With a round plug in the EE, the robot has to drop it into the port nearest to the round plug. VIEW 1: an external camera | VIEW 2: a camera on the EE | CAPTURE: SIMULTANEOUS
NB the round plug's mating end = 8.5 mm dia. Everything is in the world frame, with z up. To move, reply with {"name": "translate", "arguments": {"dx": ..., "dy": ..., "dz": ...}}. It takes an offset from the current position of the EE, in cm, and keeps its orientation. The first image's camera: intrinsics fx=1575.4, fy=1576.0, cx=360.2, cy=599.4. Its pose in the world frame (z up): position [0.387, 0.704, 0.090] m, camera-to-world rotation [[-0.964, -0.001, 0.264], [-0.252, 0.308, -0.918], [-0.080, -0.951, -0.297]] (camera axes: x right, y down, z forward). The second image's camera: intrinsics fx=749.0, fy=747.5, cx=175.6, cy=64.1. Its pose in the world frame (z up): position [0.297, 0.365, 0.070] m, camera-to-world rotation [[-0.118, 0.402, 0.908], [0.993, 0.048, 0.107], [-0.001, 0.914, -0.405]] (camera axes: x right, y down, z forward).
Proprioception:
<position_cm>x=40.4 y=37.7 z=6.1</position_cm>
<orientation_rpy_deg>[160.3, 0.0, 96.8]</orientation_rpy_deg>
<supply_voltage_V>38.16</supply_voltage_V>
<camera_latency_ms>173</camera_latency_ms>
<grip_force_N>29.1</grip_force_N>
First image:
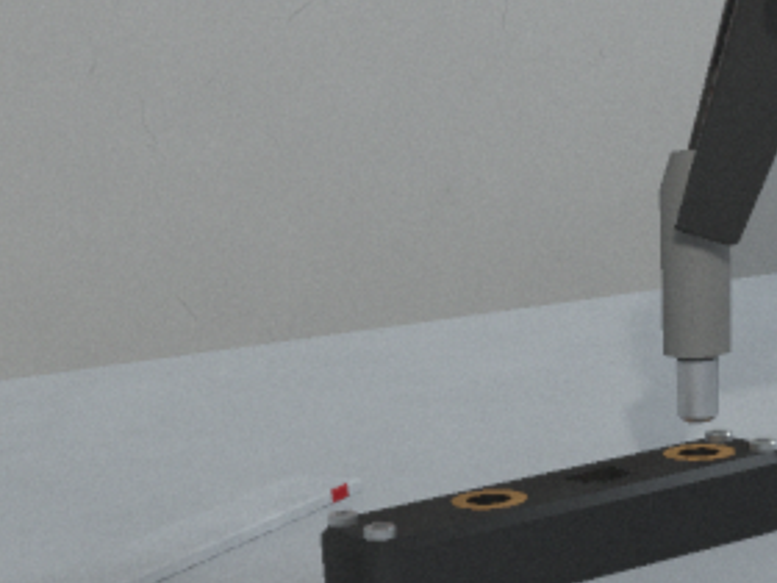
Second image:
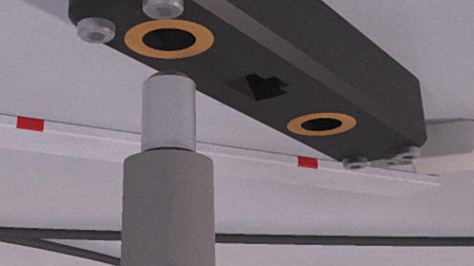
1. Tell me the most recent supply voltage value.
38.16 V
